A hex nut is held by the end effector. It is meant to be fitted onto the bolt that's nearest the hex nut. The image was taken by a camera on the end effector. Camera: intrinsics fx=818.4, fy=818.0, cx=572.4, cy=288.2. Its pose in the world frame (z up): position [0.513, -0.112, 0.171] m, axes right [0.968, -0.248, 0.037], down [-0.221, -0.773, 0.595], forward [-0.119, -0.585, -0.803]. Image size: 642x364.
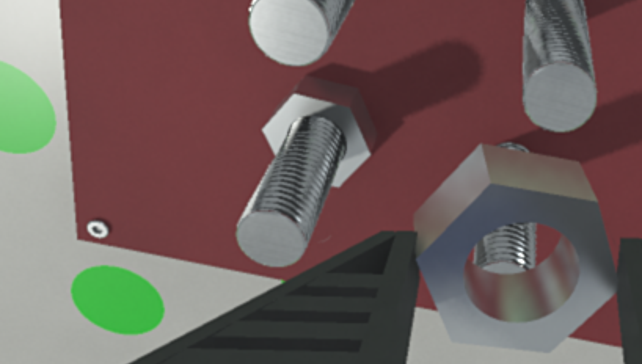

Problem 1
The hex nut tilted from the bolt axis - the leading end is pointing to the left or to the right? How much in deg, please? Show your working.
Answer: Leading end at (510,228)
10 mm back along its center line: (522,273)
If it were straight, that would be at (507,279)
The difference has a component of 14.3 px to the right
At about 9.55 px/mm, that's 14.3 / 9.55 = 1.5 mm
Its rear end leans asin(1.5 / 10) = 9° that way, so its leading end points to the left
=> left, 9°
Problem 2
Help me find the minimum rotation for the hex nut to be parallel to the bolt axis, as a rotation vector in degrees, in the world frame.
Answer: [1, -9, 0]
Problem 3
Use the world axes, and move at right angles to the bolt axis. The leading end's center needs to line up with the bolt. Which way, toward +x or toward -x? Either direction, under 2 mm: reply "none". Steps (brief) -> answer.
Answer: Move to the right ≈ 6.7 mm, along [0.96, -0.26, 0.00]
Move away from the viewer ≈ 1.8 mm, along [-0.26, -0.96, 0.00]
x: 6.7 × 0.96 + 1.8 × -0.26 = 6.0 mm
=> +x
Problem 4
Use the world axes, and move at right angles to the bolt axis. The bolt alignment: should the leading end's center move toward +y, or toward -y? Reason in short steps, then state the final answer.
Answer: Move to the right ≈ 6.7 mm, along [0.96, -0.26, 0.00]
Move away from the viewer ≈ 1.8 mm, along [-0.26, -0.96, 0.00]
y: 6.7 × -0.26 + 1.8 × -0.96 = -3.5 mm
=> -y
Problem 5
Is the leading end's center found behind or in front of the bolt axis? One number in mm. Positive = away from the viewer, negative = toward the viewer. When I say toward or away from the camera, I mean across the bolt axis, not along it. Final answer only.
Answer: -1.8
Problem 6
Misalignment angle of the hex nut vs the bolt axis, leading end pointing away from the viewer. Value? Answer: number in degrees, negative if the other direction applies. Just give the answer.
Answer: +4
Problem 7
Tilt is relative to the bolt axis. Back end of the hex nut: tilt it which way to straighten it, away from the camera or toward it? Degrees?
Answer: Away from the camera, 4°
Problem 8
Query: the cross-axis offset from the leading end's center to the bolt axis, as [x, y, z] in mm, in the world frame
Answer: [6.0, -3.5, 0.0]
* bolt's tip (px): (560,99)
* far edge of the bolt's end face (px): (559,132)
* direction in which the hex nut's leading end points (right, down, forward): [-0.19, -0.54, 0.82]
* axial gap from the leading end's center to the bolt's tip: 40.4 mm
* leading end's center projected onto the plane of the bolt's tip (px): (516,88)
